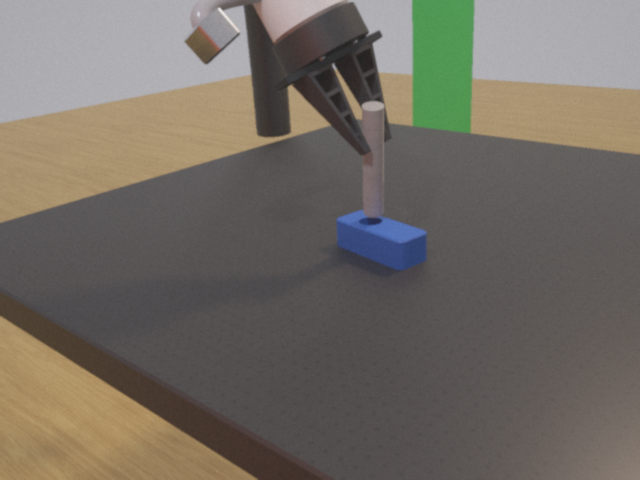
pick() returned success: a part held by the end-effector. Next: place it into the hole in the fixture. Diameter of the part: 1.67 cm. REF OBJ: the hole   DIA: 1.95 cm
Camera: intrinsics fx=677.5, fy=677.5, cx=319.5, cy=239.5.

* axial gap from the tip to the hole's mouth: 6.8 mm
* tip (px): (373, 211)
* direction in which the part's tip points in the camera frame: [0.05, 0.81, 0.59]
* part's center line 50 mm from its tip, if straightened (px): (372, 153)
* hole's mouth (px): (370, 221)
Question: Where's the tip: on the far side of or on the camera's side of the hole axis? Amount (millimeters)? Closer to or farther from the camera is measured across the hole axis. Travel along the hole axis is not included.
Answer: Hard to tell from this view: probably between 1.0 mm to the far side and 12.0 mm to the far side. I'd look again from closer, or from another side.
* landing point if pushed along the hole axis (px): (373, 219)
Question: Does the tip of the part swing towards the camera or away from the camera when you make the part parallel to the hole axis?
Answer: towards
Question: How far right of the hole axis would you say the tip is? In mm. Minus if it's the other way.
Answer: +2.6
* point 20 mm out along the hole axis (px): (369, 198)
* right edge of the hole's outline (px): (382, 220)
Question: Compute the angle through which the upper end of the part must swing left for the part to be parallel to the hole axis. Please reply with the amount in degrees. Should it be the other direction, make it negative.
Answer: +0.9
